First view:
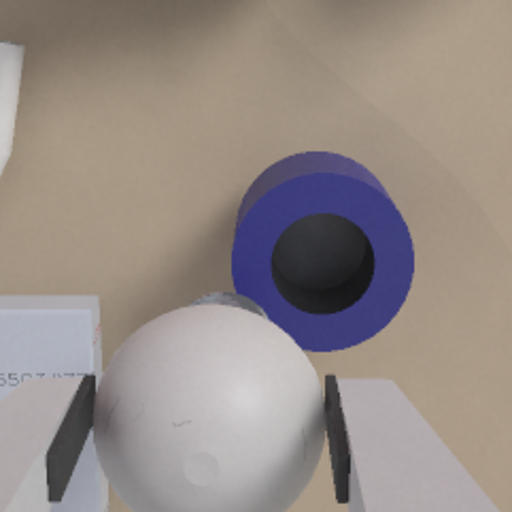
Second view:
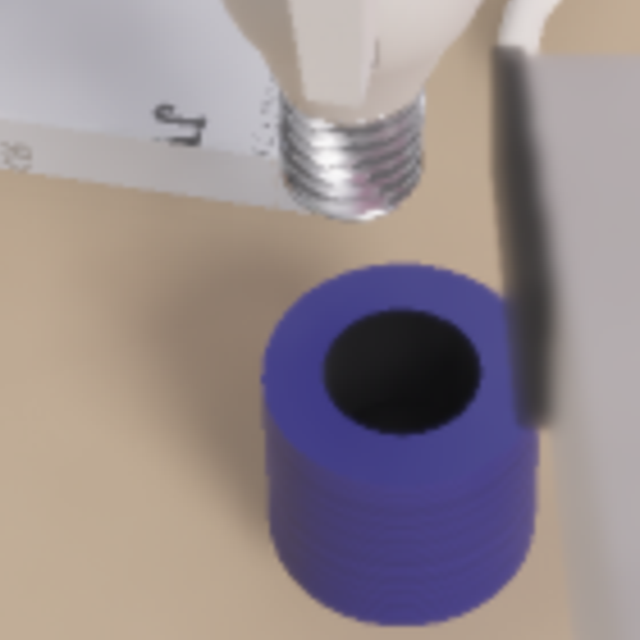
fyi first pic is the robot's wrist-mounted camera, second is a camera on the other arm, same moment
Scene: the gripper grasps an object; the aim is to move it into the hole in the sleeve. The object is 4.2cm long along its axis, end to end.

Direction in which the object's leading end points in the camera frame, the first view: [0.01, -0.28, 0.96]
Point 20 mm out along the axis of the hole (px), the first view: x=330, y=302
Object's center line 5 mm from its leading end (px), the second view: x=351, y=134
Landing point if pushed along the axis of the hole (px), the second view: x=352, y=248

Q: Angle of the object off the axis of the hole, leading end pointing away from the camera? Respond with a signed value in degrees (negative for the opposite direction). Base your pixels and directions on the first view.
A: 1
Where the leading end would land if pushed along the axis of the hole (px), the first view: x=227, y=315

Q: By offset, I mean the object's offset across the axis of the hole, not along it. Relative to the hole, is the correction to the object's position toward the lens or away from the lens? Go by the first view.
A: Toward the lens

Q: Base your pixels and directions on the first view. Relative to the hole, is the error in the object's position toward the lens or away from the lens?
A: Away from the lens
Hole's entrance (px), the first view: x=322, y=264
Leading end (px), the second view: x=351, y=170
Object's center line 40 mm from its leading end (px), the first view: x=203, y=459
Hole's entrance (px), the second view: x=401, y=371

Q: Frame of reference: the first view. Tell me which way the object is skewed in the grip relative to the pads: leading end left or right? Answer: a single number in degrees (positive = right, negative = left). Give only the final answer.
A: 1
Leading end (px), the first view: x=224, y=339
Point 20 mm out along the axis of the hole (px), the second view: x=401, y=230

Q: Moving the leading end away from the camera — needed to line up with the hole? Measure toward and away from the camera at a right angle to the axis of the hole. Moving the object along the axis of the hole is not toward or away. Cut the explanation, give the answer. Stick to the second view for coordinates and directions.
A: No
